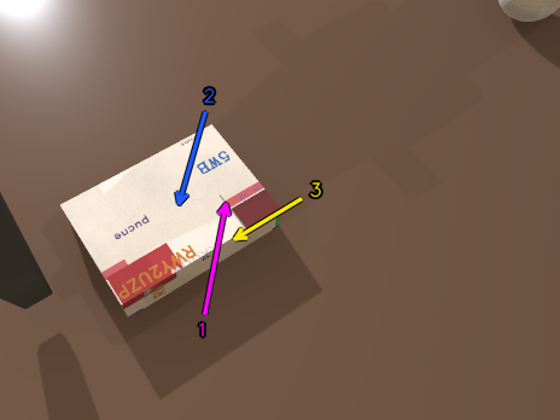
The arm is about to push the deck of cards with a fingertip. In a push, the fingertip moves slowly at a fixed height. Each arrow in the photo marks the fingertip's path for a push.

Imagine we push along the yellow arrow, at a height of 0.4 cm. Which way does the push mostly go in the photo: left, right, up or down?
left

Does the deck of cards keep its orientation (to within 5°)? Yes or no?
No
